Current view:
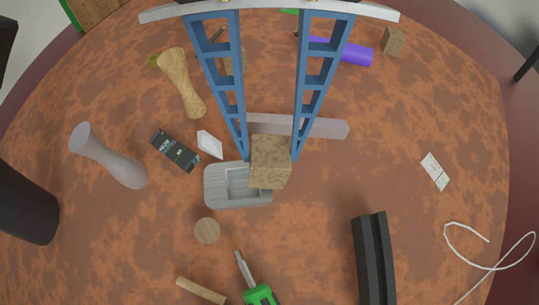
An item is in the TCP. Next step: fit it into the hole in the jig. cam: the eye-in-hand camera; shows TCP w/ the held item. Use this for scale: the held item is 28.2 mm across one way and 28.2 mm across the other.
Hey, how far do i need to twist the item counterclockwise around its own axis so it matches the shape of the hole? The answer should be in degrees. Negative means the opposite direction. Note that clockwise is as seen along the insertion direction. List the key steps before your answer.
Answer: Across its lower end, its midline runs from (249, 172) to (281, 174)
Matched to the hole, that would run from (249, 174) to (280, 172)
So it's rolled about 7° clockwise
Final answer: 7
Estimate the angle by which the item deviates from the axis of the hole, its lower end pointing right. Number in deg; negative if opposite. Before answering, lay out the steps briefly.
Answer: Lower end at (265, 173)
30 mm back along its center line: (269, 156)
If it were straight, that would be at (263, 159)
The difference has a component of 6.8 px right
At about 1.38 px/mm, that's 6.8 / 1.38 = 4.9 mm
Its rear end leans asin(4.9 / 30) = 9° that way, so its lower end points left
Final answer: -9
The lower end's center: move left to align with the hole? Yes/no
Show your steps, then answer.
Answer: Lower end at (265, 173), hole at (242, 182)
Gap along the axis ≈ 10.4 mm
Pushed straight in, it lands at (266, 177)
Its miss has a component of 23.9 px right
Scale that way ≈ 1.12 px/mm
Offset = 23.9 / 1.12 = 21.3 mm
Final answer: Yes
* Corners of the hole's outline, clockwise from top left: (226, 169), (256, 166), (260, 196), (228, 199)
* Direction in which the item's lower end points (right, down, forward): [-0.11, 0.51, 0.85]
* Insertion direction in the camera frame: [0.03, 0.43, 0.90]
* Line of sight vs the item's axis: 25 degrees
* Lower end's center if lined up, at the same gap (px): (240, 179)
